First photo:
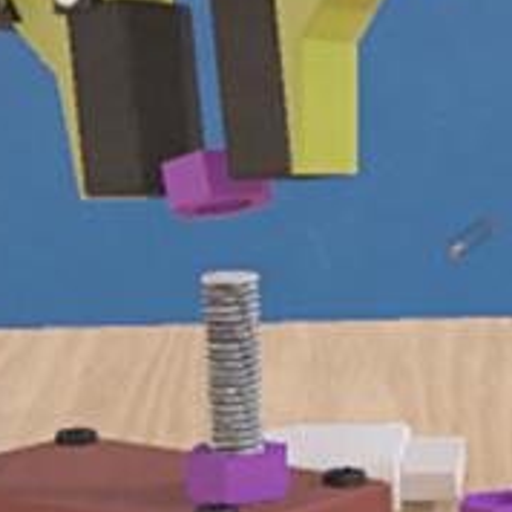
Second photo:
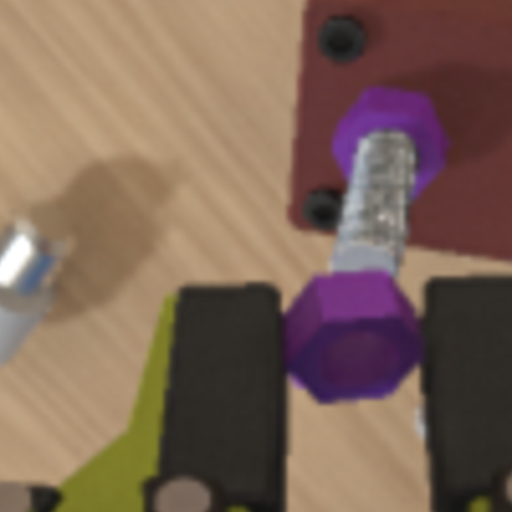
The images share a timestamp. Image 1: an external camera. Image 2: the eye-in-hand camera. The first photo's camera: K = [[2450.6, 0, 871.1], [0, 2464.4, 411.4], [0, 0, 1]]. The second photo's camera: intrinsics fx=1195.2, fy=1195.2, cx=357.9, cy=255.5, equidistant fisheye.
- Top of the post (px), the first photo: [229, 275]
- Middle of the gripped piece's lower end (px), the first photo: [223, 207]
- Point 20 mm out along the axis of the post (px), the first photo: [223, 132]
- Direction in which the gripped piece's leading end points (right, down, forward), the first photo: [0.20, 0.98, -0.06]
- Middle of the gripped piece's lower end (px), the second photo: [346, 312]
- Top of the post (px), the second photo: [364, 270]
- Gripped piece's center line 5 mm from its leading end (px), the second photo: [354, 348]
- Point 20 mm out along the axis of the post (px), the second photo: [340, 390]
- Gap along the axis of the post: 10 mm
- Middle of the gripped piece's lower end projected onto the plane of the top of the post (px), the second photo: [358, 257]
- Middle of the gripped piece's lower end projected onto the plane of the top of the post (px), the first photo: [226, 277]

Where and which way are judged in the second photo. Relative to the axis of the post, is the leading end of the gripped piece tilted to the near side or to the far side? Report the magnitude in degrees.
6° to the near side

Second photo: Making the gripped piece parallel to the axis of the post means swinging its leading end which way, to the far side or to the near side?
Far side

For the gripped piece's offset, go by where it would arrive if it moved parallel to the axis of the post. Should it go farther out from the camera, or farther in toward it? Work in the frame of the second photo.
Farther out from the camera, 2 mm.

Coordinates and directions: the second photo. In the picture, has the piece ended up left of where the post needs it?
Yes

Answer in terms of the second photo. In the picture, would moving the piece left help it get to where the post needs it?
No

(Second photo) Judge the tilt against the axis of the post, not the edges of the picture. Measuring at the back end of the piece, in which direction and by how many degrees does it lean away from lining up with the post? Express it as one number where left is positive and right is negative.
-18°

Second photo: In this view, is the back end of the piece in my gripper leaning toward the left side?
No

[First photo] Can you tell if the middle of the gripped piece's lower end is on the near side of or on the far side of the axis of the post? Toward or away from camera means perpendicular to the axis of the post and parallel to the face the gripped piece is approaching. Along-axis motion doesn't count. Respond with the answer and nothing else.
Near side
